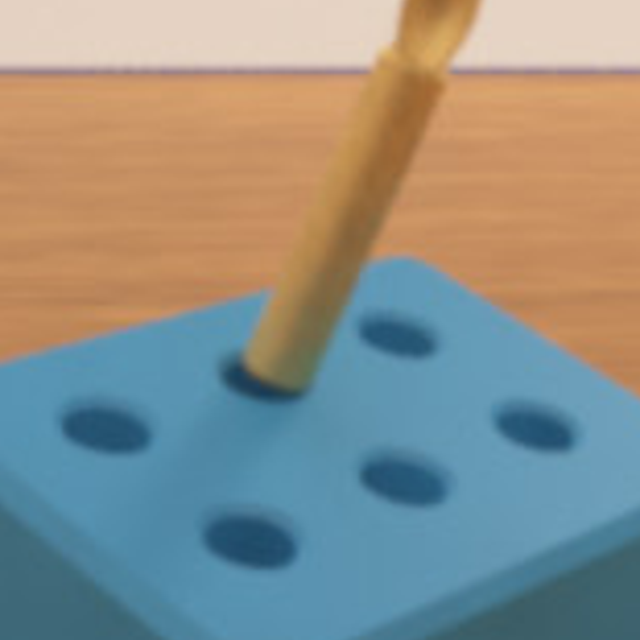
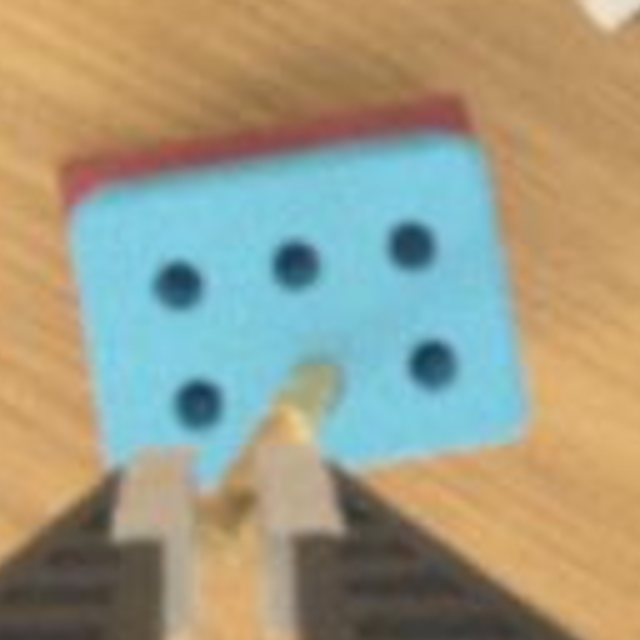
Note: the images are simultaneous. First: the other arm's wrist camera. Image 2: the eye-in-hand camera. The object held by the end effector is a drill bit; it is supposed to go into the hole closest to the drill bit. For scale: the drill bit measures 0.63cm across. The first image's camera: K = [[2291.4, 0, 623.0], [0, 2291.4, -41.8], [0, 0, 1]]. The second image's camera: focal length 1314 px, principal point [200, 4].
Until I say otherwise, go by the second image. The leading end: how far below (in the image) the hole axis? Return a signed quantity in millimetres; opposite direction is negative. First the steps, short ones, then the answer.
Leading end at [316, 376], hole at [316, 385]
Gap along the axis ≈ 0.7 mm
Pushed straight in, it lands at [316, 375]
Its miss has a component of 9.5 px up in the image
Scale that way ≈ 7.07 px/mm
Offset = 9.5 / 7.07 = 1.3 mm
Final answer: -1.3
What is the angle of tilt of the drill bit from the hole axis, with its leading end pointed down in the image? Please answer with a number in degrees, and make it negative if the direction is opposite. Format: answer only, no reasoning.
0
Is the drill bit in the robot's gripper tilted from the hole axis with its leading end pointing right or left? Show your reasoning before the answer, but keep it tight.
Leading end at [316, 376]
50 mm back along its center line: [249, 484]
If it were straight, that would be at [354, 487]
The difference has a component of 104.7 px left
At about 9.51 px/mm, that's 104.7 / 9.51 = 11.0 mm
Its tail end leans asin(11.0 / 50) = 13° that way, so its leading end points right
Final answer: Right
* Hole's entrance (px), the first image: [264, 375]
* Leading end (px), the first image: [274, 376]
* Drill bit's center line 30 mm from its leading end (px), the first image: [416, 59]
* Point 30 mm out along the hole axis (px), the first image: [344, 56]
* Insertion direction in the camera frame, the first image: [-0.26, 0.92, 0.29]
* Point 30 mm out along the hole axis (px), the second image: [336, 444]
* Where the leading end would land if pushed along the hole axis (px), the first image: [273, 383]
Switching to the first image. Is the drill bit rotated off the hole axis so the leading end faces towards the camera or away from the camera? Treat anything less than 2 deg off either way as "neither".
Towards
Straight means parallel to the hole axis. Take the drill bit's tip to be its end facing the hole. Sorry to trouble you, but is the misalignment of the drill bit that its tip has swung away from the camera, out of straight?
No
